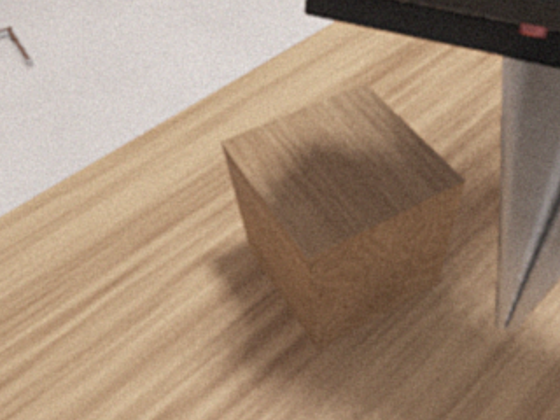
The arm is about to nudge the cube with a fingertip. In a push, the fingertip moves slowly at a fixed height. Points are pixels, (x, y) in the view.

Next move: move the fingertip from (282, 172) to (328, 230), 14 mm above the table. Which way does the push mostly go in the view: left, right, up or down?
down

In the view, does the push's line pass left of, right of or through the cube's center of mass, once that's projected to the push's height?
Through it

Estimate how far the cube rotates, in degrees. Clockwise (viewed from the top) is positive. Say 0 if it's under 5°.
0
